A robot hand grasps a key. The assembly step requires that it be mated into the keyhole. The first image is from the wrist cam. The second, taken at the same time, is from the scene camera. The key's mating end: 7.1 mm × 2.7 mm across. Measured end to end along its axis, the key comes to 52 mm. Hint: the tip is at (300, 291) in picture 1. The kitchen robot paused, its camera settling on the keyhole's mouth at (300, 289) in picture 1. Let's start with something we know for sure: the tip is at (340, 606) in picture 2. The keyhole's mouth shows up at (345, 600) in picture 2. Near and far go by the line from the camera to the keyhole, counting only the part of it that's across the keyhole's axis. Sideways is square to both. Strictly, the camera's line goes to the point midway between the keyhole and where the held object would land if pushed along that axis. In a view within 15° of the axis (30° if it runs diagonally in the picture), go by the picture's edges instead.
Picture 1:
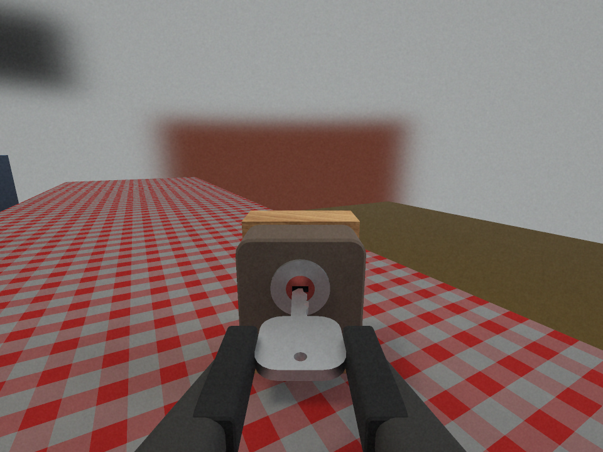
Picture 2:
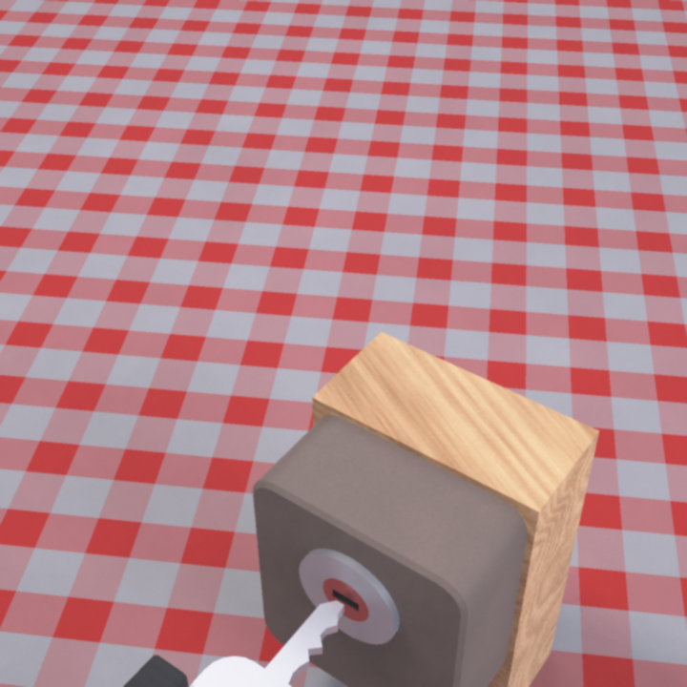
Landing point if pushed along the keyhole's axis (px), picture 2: (345, 600)
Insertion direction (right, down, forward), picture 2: [0.58, -0.54, 0.61]
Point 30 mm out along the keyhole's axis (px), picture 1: (300, 326)
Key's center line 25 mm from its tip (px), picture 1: (300, 322)
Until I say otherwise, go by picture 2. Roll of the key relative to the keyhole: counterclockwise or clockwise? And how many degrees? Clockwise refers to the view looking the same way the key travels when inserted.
0.0°
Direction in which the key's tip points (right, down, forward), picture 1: [0.00, -0.25, 0.97]
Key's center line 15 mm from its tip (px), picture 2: (301, 652)
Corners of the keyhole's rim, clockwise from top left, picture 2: (332, 588), (358, 604), (358, 611), (332, 596)
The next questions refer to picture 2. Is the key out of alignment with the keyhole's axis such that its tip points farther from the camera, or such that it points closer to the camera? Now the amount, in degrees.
0.5° closer
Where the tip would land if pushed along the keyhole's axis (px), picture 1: (300, 289)
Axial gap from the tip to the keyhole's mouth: 2.0 mm
